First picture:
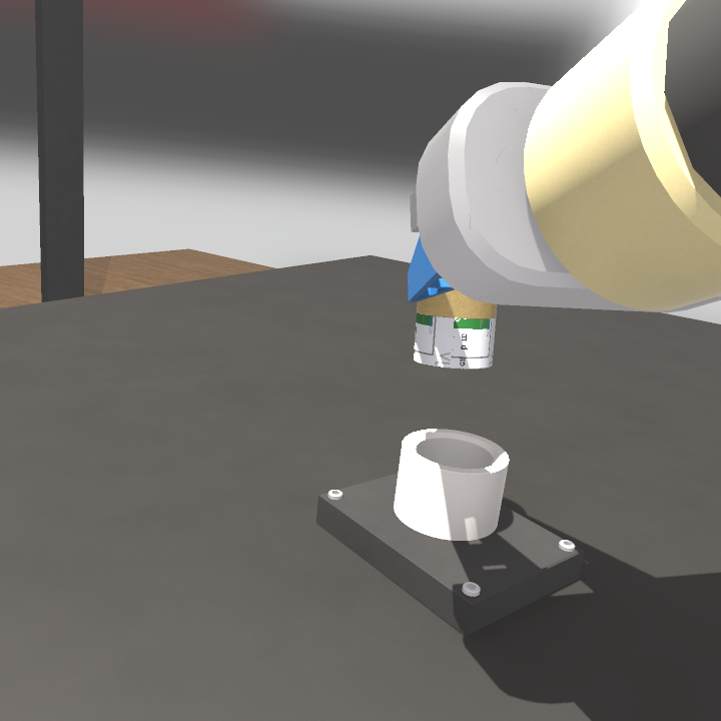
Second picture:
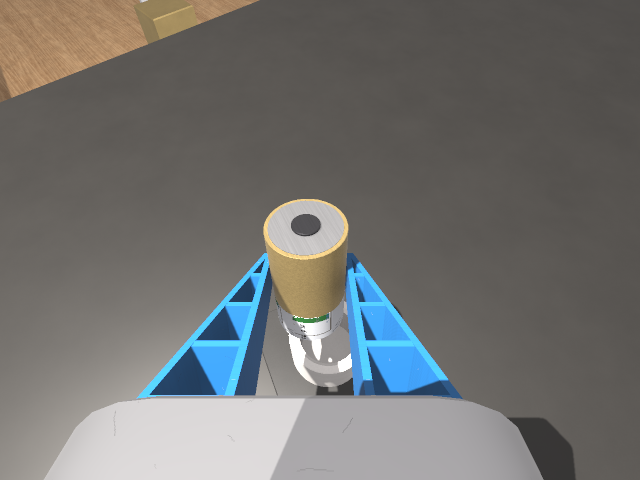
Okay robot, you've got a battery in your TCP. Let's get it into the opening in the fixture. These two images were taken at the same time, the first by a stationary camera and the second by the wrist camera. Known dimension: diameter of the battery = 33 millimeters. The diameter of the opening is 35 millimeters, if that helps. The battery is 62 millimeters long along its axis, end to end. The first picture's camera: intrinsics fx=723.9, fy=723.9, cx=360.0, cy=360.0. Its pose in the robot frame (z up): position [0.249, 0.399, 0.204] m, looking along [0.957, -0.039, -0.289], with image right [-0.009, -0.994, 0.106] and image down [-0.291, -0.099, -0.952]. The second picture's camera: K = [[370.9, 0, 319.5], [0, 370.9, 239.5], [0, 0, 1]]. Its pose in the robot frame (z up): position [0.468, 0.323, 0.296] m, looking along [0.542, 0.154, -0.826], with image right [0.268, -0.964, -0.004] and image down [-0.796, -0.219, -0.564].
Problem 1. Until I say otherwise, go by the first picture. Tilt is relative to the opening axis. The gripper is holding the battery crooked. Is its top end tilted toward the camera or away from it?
away

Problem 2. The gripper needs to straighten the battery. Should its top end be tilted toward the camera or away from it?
toward

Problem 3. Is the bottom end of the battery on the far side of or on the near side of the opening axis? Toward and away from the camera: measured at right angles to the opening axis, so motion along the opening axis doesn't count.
near side

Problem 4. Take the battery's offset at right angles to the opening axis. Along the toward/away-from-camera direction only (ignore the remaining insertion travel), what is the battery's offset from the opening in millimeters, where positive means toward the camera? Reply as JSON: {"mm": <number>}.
{"mm": 7.4}

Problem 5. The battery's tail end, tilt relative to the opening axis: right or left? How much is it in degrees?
4° left

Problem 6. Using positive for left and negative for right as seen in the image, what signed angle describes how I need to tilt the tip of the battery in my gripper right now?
4°

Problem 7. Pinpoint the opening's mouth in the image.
[455, 449]

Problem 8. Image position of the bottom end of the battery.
[452, 362]

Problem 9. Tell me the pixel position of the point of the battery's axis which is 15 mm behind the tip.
[455, 327]

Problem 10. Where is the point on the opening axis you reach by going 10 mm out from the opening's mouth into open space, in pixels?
[458, 428]

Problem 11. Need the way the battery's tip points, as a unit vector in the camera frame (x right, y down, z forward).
[-0.05, 0.99, 0.15]

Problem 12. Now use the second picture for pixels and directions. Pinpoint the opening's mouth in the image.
[328, 333]

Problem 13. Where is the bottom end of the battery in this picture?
[310, 310]

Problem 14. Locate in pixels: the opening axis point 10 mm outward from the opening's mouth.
[328, 327]

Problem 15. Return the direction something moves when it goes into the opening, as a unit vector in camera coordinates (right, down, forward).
[0.00, 0.56, 0.83]

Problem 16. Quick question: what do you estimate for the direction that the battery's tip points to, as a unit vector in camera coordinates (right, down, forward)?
[0.01, 0.68, 0.73]

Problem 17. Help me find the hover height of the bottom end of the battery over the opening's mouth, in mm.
41.7

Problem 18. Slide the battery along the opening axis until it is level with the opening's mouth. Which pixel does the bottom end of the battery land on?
[312, 339]

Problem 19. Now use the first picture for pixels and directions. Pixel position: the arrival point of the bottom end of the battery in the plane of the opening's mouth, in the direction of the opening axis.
[438, 453]

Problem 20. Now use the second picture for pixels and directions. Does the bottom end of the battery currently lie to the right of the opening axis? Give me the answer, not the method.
no
